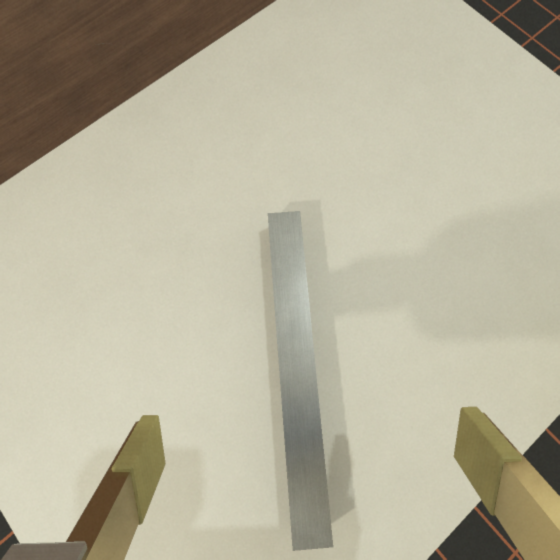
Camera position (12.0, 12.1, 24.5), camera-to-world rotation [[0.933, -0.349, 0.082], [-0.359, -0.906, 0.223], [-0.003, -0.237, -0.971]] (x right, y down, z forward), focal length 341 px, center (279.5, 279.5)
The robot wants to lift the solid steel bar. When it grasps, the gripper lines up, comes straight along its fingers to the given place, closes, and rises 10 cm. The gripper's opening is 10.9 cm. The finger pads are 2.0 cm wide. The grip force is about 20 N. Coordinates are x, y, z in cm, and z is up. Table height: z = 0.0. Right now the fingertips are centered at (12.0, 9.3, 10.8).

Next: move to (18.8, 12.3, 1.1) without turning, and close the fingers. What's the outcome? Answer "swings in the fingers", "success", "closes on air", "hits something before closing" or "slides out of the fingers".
hits something before closing

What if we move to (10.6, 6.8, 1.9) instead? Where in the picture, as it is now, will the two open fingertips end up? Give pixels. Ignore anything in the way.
(202, 458) and (381, 453)

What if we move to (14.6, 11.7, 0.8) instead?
(239, 356) and (400, 352)

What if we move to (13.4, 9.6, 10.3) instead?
(199, 415) and (477, 408)

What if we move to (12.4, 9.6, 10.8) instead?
(169, 426) and (460, 419)

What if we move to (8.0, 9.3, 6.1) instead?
(117, 450) and (337, 444)

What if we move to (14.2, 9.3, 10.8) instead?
(219, 416) and (509, 409)

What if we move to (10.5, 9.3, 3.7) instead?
(179, 423) and (370, 418)
